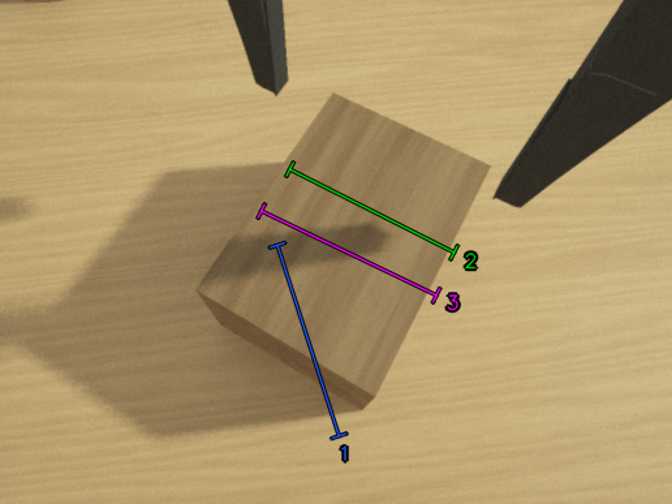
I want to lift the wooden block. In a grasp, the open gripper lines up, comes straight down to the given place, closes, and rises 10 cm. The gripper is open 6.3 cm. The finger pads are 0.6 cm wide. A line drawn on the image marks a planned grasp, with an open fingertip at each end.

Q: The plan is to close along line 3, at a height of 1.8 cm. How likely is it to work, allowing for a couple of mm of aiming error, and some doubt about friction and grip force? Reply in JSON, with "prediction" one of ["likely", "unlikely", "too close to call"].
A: {"prediction": "likely"}
